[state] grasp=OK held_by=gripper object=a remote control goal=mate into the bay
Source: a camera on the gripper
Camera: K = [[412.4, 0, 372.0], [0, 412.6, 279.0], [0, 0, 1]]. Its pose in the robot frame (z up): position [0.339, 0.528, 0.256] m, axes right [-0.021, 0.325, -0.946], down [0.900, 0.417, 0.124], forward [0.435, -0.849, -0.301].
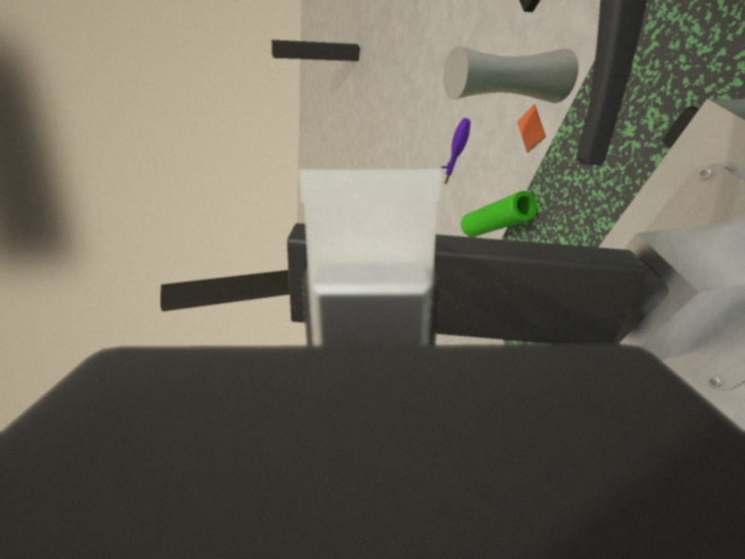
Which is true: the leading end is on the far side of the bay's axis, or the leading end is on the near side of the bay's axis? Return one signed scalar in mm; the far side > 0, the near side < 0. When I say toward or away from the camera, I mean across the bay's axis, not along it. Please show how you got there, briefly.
Leading end at [619, 300], bay at [623, 306]
Gap along the axis ≈ 5.7 mm
Pushed straight in, it lands at [630, 298]
Its miss has a component of 9.4 px to the near side
Scale that way ≈ 2.17 px/mm
Offset = 9.4 / 2.17 = 4.3 mm
=> -4.3

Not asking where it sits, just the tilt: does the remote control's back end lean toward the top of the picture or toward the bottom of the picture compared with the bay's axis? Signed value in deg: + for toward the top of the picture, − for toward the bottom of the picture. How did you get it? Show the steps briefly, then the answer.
Leading end at [619, 300]
50 mm back along its center line: [491, 289]
If it were straight, that would be at [511, 320]
The difference has a component of 35.2 px toward the top of the picture
At about 2.7 px/mm, that's 35.2 / 2.7 = 13.0 mm
Its back end leans asin(13.0 / 50) = 15° that way, so its leading end points toward the bottom of the picture
=> 15

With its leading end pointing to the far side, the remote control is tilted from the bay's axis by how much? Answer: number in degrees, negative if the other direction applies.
-16

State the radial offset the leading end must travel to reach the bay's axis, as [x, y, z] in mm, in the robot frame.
[4.7, -1.9, 0.0]

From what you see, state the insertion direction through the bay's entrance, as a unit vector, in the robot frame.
[0.00, 0.00, -1.00]

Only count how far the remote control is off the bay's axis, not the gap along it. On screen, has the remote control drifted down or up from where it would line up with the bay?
Up

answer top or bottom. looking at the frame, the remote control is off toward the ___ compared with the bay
top

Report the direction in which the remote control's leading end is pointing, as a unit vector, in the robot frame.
[0.05, 0.37, -0.93]

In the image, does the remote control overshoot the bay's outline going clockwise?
No.

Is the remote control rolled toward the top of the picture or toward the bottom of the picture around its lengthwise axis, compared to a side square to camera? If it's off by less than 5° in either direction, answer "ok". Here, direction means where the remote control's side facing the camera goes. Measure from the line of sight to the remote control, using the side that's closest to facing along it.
Down

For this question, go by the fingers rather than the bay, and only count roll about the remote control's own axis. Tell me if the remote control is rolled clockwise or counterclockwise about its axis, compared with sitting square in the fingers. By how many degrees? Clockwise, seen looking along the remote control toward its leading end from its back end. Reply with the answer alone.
Clockwise, 10°

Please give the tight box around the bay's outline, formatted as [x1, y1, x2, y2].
[584, 256, 672, 352]

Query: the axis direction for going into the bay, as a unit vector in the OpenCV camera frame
[0.95, -0.12, 0.30]

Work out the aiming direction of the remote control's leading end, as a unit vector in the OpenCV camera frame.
[1.00, 0.08, -0.02]
